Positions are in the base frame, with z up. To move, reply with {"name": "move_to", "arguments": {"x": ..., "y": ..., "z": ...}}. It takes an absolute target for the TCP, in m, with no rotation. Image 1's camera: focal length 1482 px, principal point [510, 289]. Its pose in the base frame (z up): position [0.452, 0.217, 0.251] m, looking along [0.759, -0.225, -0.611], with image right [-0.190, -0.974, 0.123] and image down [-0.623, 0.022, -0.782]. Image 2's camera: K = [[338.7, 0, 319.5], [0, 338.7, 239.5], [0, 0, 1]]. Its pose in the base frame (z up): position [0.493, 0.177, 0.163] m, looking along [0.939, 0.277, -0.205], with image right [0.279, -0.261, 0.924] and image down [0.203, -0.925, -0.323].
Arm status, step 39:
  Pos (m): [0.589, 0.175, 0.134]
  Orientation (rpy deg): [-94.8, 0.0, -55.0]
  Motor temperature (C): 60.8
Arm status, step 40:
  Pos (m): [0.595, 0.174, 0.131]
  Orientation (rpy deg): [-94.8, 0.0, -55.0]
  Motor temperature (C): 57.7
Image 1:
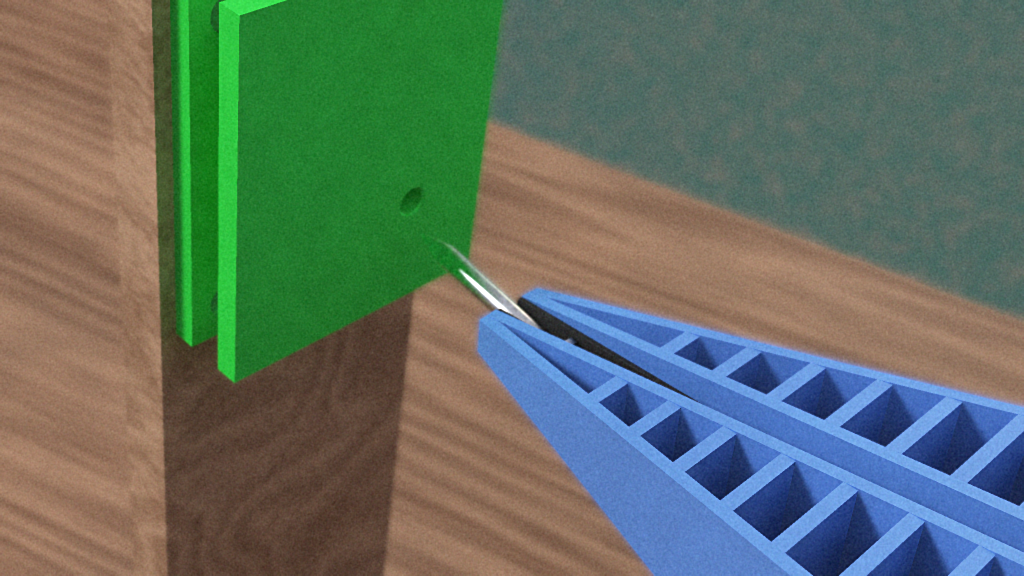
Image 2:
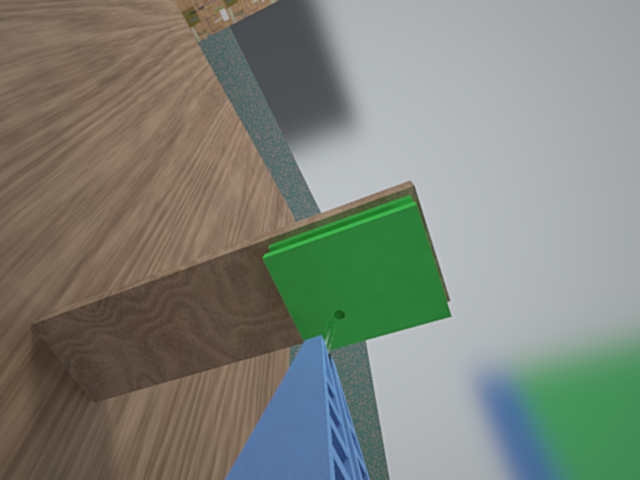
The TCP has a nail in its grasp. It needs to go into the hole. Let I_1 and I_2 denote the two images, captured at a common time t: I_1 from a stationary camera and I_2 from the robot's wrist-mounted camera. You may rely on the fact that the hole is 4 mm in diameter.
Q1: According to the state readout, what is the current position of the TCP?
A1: [0.595, 0.174, 0.131]
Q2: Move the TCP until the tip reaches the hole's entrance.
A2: {"name": "move_to", "arguments": {"x": 0.602, "y": 0.174, "z": 0.131}}
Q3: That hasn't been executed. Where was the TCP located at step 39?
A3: [0.589, 0.175, 0.134]
